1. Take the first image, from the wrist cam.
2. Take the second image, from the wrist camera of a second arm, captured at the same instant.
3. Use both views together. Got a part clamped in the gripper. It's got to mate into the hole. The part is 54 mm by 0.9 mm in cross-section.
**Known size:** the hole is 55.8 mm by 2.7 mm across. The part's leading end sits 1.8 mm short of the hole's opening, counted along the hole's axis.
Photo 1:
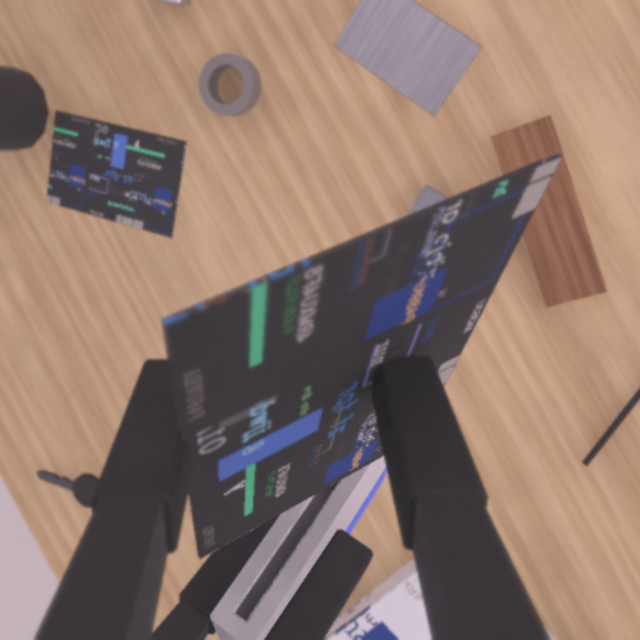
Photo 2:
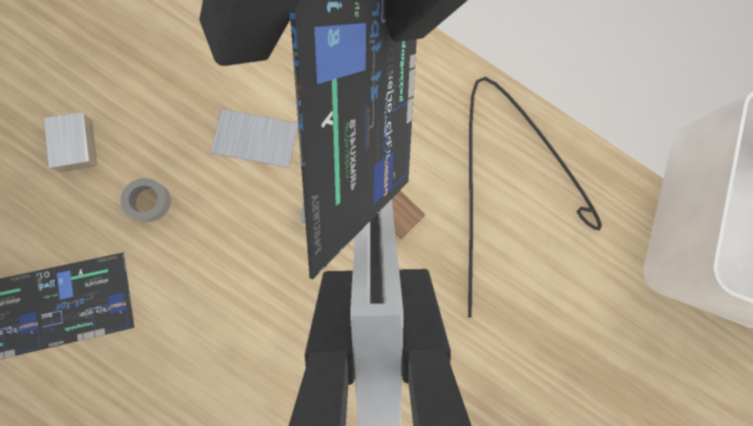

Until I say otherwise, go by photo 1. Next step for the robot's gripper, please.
Swing the part's rear end 3 deg left, pivoting on its tip. Turn it 25 deg counterclockwise, as seen from its rear end. Move the part 1.2 mm right. Then push it straight in.
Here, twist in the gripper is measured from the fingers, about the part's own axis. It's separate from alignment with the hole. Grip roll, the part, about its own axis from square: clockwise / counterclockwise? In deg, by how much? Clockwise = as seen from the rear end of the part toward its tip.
29 deg counterclockwise
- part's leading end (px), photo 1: [315, 492]
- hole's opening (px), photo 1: [319, 498]
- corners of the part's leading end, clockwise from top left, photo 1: [204, 552], [411, 436], [413, 439], [206, 556]
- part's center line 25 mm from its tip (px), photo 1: [327, 445]
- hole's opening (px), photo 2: [374, 226]
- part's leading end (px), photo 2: [369, 220]
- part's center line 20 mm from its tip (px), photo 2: [370, 143]
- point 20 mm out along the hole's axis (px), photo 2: [373, 151]
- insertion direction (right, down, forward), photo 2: [0.02, 0.87, 0.50]
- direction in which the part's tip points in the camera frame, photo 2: [-0.02, 0.89, 0.46]
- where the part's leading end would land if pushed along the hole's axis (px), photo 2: [369, 226]
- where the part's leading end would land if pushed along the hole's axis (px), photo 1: [314, 495]
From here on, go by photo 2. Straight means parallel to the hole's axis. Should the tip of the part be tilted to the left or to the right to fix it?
The tip should be tilted to the right.
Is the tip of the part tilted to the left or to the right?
The tip is tilted to the left.
